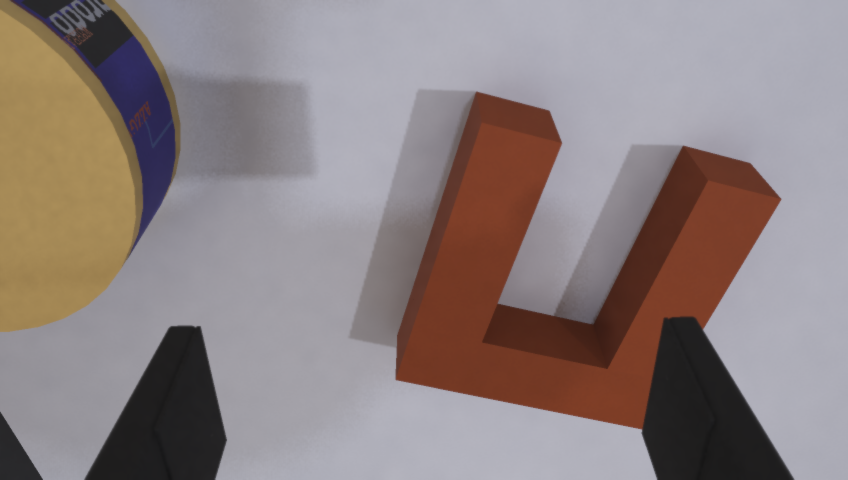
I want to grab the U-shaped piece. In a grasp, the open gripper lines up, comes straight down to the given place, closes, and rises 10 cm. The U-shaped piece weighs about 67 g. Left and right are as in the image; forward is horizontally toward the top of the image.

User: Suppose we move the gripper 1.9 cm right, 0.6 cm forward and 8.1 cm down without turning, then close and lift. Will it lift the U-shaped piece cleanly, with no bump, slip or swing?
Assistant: Yes
